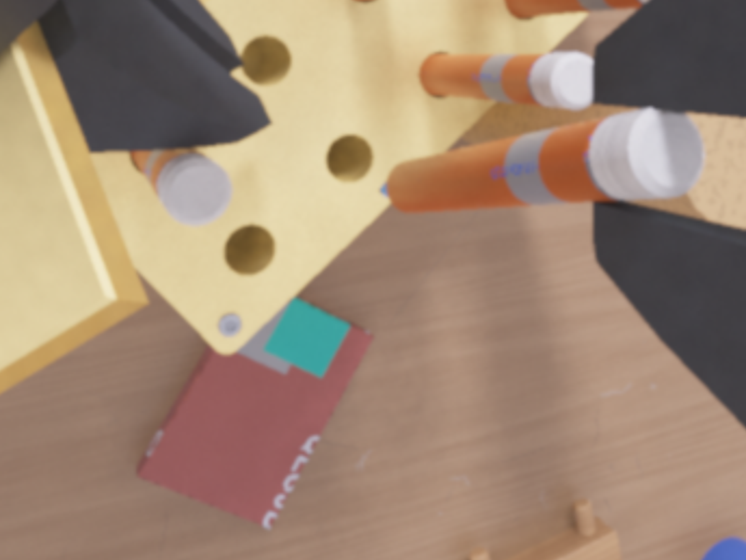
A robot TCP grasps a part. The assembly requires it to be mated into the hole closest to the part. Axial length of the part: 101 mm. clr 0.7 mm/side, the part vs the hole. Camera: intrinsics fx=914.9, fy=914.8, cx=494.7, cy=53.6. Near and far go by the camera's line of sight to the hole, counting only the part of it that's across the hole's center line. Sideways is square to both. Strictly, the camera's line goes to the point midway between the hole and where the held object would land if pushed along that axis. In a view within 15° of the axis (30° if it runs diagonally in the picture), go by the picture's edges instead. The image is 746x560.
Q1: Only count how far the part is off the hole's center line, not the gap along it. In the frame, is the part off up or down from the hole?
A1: down
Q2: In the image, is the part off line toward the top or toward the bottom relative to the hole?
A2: Toward the bottom
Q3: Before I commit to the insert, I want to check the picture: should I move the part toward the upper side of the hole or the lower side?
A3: Move it toward the upper side in the picture.
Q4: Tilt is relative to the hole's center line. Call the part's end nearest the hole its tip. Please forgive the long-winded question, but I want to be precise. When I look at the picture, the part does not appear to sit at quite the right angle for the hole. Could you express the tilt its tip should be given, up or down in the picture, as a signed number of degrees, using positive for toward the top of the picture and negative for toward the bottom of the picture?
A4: +9°
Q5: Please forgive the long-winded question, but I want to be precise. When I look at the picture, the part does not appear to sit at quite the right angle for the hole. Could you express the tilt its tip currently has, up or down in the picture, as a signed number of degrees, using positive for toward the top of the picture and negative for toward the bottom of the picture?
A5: -9°
